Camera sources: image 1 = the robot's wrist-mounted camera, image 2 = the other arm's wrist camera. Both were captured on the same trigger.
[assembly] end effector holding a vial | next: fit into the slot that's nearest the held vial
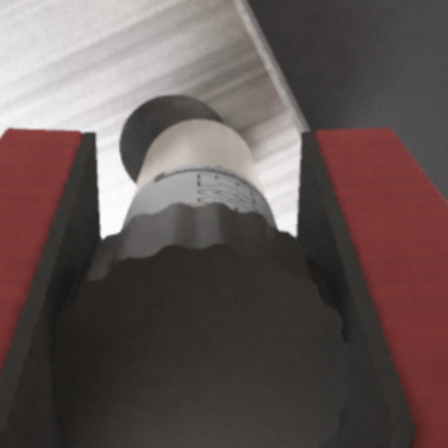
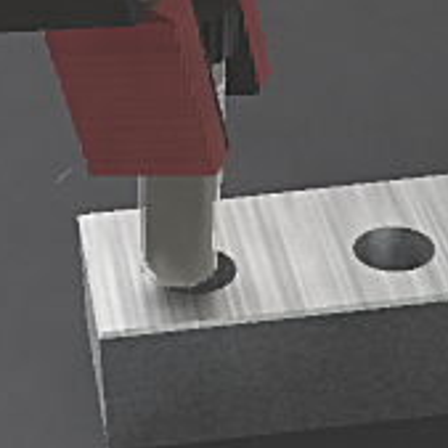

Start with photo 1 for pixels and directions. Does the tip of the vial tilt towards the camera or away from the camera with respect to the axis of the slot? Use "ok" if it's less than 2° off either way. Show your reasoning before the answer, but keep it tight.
Tip at (199, 172)
50 mm back along its center line: (199, 345)
If it were straight, that would be at (158, 397)
The difference has a component of 57.6 px towards the camera
At about 12.78 px/mm, that's 57.6 / 12.78 = 4.5 mm
Its back end leans asin(4.5 / 50) = 5° that way, so its tip points away from the camera
Answer: Away
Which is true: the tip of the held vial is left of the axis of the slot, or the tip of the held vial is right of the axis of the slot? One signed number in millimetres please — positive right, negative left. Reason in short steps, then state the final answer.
Tip at (199, 172), slot at (174, 148)
Gap along the axis ≈ 2.9 mm
Pushed straight in, it lands at (200, 165)
Its miss has a component of 28.9 px right
Scale that way ≈ 7.81 px/mm
Offset = 28.9 / 7.81 = 3.7 mm
Answer: 3.7
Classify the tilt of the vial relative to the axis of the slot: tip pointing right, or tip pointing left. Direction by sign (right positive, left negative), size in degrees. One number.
-2
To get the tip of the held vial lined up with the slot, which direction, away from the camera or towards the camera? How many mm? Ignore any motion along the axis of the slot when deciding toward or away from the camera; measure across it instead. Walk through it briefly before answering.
Photo 1: tip at (199, 172), slot at (174, 148)
Photo 2: tip at (177, 265), slot at (196, 270)
Let g be the gap along the axis, d the offset away from photo 1's camera, and s the offset to the right in photo 1
s ≈ 3.7 mm
In photo 1 it looks 2.0 mm out along the axis: 0.28 g + 0.96 d - 0.06 s = 2.0
In photo 2 it looks 1.0 mm out along the axis: 0.82 g + 0.3 d - 0.48 s = 1.0
Solving: g = 2.8 mm, d = 1.5 mm
Answer: Towards, 1.5 mm
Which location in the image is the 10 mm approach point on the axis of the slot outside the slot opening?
(167, 171)
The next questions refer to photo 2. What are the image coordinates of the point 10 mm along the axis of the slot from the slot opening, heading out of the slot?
(194, 223)
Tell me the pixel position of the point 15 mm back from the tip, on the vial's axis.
(179, 197)
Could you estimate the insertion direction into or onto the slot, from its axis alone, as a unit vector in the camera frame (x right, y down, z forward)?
[0.09, 0.84, 0.54]
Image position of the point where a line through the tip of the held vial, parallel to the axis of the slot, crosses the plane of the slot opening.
(178, 279)
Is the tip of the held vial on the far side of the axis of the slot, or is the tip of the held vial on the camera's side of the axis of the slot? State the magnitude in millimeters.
Camera's side, 2.4 mm
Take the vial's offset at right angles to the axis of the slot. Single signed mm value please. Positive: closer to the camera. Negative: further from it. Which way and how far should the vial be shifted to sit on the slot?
-2.4
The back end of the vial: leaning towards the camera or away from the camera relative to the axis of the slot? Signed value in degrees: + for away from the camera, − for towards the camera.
-4
